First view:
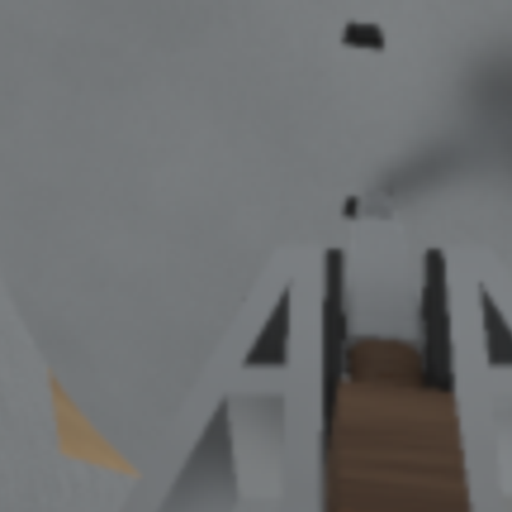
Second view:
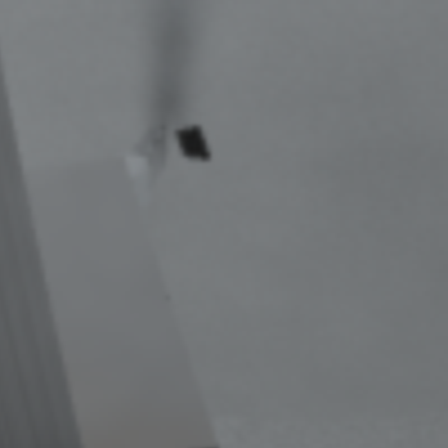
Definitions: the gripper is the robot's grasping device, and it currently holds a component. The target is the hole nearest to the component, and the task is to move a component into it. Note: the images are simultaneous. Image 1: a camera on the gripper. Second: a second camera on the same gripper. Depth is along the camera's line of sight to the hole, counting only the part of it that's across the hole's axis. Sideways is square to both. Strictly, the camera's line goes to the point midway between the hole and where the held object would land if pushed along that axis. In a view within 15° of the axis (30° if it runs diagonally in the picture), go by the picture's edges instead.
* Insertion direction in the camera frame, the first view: [0.37, -0.40, 0.84]

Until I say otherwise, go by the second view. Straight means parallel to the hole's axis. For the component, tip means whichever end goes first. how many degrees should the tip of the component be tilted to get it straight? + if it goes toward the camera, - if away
+20°
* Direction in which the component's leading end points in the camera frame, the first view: [0.00, -0.43, 0.90]
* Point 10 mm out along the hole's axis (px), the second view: [176, 209]

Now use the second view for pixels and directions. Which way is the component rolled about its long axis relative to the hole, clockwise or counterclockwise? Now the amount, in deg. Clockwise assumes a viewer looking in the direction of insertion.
Can't tell exactly from this view: probably between 30 deg clockwise and 1 deg counterclockwise. I'd look again from closer, or from another side.
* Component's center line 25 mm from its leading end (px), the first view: [380, 283]
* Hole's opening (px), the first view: [362, 209]
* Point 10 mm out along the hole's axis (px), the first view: [334, 240]
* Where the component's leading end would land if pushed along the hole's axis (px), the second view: [163, 132]
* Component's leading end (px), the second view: [162, 135]
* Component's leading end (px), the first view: [375, 193]
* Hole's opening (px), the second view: [192, 143]

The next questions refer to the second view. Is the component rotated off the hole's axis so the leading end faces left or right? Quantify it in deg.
8 deg right
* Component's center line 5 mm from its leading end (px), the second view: [150, 154]
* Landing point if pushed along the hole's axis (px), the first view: [377, 192]
